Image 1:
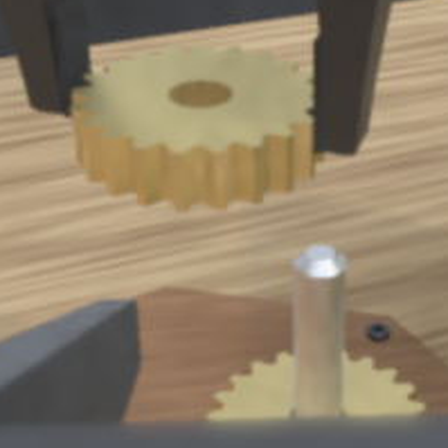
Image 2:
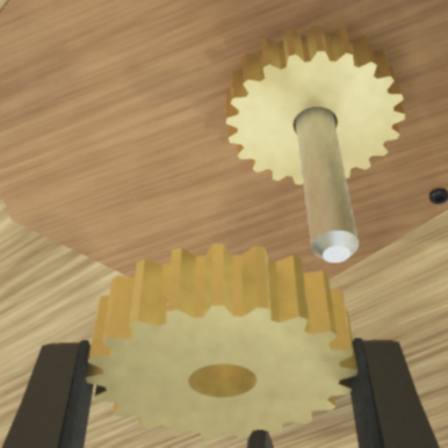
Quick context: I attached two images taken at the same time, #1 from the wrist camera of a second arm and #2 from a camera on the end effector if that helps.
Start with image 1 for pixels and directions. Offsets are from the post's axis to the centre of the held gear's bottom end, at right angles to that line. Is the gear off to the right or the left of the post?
It's off to the left.
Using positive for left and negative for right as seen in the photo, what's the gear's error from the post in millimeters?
+19.5 mm
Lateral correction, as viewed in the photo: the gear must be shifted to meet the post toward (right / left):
Right
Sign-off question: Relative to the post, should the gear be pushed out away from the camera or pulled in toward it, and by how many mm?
In toward the camera, 9.3 mm
